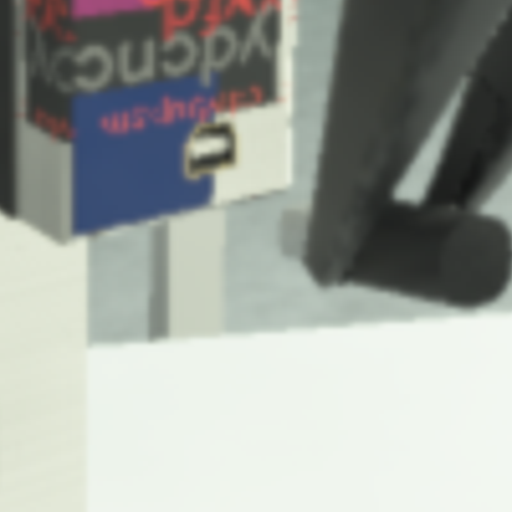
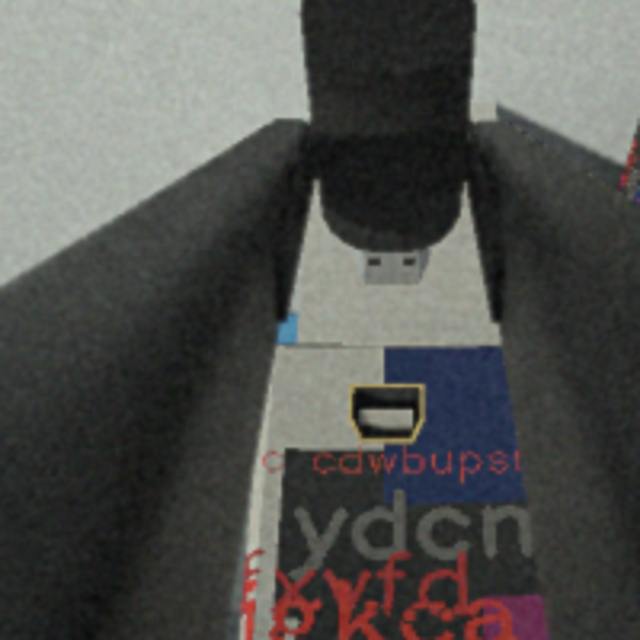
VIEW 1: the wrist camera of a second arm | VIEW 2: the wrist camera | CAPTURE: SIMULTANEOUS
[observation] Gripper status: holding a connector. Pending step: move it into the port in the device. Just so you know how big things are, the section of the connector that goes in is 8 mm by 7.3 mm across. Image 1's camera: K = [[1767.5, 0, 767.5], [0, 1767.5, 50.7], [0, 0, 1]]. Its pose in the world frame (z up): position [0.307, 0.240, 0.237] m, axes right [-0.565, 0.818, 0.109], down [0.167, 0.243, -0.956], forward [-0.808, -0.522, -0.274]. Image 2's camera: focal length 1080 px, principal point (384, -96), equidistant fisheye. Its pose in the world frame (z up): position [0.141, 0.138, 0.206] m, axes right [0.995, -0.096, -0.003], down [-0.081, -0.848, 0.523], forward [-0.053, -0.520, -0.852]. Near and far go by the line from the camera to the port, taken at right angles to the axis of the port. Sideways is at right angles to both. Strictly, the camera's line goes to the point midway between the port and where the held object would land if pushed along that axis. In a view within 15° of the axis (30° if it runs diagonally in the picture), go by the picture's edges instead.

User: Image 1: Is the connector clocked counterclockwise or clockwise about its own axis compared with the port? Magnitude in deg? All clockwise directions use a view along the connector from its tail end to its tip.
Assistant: 0 deg
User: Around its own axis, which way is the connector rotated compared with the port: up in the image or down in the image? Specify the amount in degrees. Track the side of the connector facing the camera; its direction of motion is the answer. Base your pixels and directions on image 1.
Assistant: 0 deg
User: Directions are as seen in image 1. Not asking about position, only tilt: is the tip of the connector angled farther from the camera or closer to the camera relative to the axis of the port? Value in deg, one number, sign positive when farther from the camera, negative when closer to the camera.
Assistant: +6
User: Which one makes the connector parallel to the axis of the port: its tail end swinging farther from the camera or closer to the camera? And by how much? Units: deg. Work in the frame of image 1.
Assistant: farther, 6 deg
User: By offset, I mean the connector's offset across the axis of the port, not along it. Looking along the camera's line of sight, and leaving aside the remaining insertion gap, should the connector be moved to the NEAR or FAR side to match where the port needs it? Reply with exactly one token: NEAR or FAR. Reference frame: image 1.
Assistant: NEAR
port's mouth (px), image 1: (213, 147)
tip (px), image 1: (299, 226)
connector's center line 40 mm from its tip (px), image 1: (474, 261)
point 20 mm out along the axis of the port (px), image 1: (287, 185)
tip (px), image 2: (392, 256)
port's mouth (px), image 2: (386, 413)
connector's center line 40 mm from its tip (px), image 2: (388, 15)
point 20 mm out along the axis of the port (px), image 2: (386, 318)
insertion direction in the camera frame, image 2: [0.00, 0.85, 0.52]
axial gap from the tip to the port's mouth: 24.3 mm
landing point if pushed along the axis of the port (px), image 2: (390, 377)
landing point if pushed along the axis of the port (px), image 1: (209, 178)
